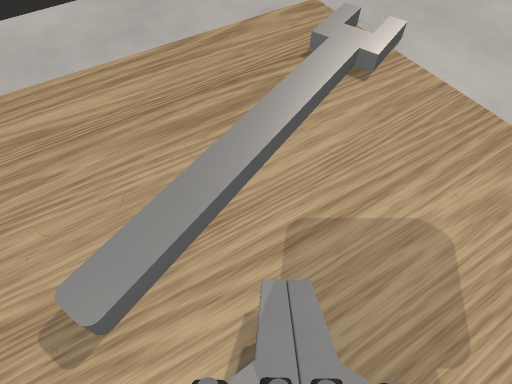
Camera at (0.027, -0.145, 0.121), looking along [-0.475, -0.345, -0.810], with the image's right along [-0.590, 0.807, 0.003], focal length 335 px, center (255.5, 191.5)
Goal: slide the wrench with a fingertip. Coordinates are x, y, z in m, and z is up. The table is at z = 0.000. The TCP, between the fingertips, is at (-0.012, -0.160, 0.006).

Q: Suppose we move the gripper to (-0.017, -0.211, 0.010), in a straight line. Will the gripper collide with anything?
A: Yes.

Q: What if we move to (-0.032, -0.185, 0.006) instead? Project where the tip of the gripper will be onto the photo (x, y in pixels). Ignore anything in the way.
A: (260, 215)

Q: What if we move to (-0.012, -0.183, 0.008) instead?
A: (232, 252)

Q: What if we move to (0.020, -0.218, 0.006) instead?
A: (103, 268)

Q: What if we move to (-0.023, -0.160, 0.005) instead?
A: (301, 269)
